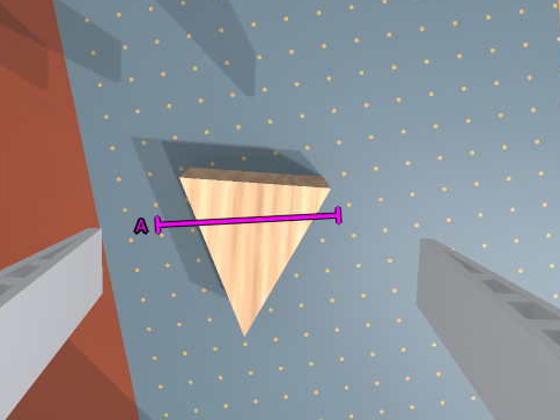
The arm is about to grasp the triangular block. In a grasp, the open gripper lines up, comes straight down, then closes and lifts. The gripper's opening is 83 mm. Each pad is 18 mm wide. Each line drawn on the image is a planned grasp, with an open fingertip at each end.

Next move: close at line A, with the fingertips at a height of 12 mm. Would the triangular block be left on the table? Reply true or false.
false
